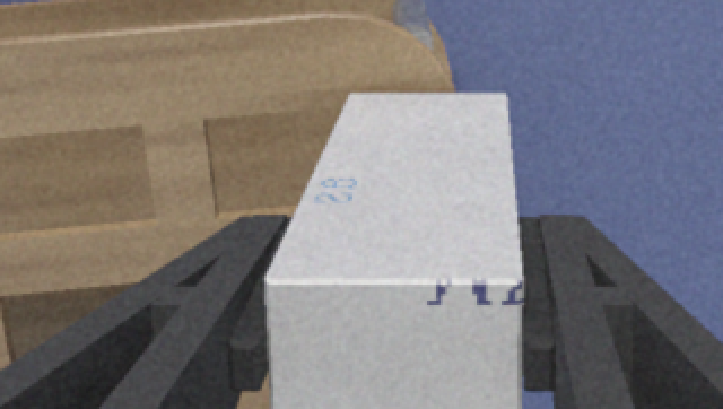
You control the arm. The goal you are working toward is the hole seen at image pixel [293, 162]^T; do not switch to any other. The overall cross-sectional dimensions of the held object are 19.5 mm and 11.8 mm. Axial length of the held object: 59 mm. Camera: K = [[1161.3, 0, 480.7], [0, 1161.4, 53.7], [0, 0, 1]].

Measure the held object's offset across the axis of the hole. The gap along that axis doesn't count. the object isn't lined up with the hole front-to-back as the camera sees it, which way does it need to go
back, away from the camera
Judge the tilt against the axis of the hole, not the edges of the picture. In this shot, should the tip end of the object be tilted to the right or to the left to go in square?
It should be tilted to the left.
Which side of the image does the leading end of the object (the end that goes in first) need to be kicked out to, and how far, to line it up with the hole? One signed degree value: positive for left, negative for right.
5°
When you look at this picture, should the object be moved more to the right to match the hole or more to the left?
left
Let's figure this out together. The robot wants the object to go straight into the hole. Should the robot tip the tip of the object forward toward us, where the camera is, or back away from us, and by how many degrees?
Forward toward us, 2 degrees.
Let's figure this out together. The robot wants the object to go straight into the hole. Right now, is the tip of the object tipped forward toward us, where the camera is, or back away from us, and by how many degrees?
Back away from us, 2 degrees.
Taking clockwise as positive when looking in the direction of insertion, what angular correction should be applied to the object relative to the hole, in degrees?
-4°
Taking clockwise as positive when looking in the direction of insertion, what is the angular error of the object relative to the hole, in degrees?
4°
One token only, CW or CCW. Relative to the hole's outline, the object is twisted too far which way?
CW
